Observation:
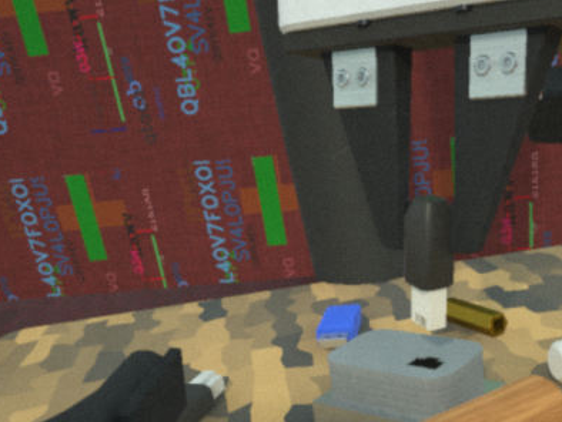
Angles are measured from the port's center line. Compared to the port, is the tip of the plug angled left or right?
Left.
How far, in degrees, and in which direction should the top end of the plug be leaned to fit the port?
5° to the left
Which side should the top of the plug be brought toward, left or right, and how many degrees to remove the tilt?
Left, 5°
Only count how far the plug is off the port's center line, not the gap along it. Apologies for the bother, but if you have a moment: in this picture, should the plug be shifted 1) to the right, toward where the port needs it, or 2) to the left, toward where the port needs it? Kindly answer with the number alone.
2
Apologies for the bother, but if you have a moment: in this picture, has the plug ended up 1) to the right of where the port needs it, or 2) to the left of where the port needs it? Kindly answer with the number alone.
1
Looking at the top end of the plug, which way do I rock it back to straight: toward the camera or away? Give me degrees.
Away from the camera, 3°
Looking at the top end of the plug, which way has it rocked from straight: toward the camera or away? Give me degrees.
Toward the camera, 3°
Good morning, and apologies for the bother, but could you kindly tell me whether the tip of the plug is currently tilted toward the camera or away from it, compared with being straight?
Away
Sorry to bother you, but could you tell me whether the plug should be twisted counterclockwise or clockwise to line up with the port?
Counterclockwise
